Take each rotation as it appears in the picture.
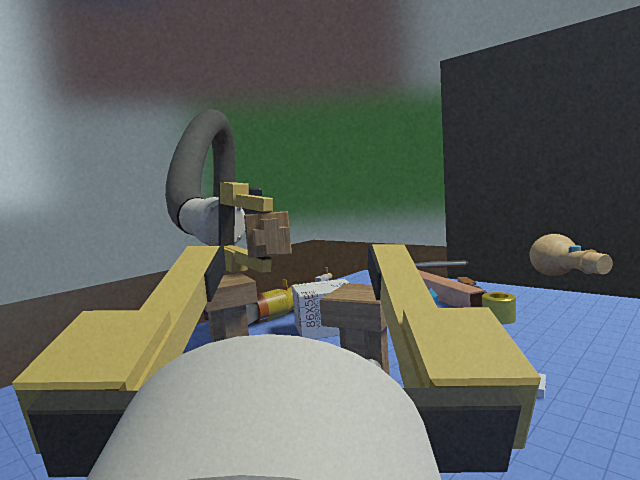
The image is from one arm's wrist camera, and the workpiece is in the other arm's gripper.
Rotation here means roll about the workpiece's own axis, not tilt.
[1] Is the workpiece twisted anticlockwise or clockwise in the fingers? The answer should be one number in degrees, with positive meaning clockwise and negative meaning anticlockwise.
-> -6
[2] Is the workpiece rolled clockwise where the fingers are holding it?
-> no
